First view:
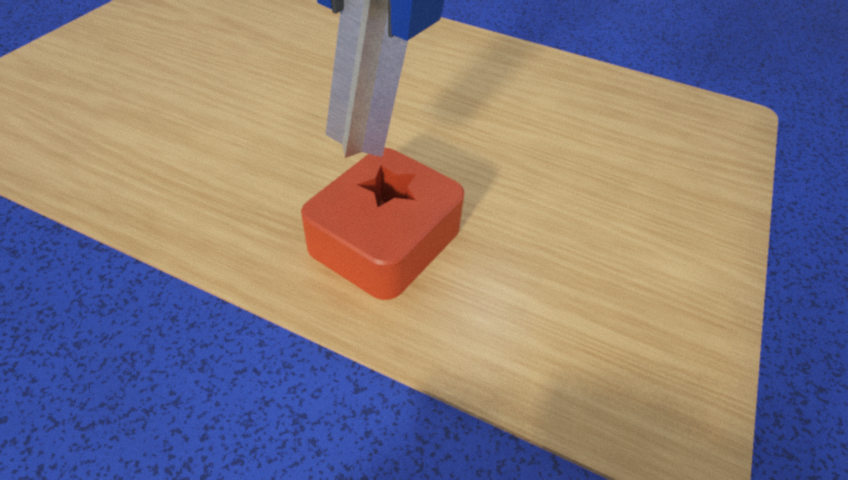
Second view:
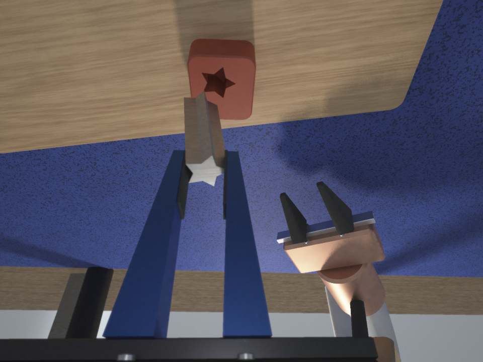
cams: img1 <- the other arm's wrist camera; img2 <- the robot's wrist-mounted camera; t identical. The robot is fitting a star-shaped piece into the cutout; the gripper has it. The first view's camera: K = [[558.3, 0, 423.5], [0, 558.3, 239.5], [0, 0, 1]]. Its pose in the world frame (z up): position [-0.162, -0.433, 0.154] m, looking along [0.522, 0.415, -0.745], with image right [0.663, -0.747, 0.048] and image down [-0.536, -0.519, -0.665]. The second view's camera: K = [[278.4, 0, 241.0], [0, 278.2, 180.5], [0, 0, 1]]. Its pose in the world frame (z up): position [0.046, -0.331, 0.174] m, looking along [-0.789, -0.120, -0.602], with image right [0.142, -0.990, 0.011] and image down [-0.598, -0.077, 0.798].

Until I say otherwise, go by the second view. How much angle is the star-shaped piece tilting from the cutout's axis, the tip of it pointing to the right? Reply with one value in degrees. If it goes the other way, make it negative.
-7
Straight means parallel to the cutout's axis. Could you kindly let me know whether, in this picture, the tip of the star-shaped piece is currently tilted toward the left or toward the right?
The tip is tilted toward the left.
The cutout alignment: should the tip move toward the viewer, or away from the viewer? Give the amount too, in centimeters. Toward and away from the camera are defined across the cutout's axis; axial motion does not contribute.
0.6 cm toward
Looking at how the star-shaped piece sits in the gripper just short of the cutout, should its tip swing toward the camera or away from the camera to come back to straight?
Its tip should swing 7° toward the camera.
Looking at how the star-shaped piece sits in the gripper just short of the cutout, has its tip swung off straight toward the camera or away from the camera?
Its tip has swung 7° away from the camera.
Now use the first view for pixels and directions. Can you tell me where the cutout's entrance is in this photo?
(389, 185)
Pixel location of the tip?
(357, 140)
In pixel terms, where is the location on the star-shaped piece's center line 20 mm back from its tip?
(366, 89)
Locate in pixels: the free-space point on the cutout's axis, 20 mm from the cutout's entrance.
(389, 140)
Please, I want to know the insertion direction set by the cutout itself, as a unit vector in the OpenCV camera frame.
[-0.05, 0.67, 0.74]
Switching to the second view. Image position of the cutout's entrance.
(217, 83)
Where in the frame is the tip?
(199, 106)
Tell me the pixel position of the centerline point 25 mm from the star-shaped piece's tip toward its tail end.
(202, 131)
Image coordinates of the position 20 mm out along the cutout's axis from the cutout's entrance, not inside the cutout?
(216, 103)
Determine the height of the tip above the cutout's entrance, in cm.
1.7
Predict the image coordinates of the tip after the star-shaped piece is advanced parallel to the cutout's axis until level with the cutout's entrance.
(201, 88)
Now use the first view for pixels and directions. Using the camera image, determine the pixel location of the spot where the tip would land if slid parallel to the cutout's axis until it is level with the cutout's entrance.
(359, 180)
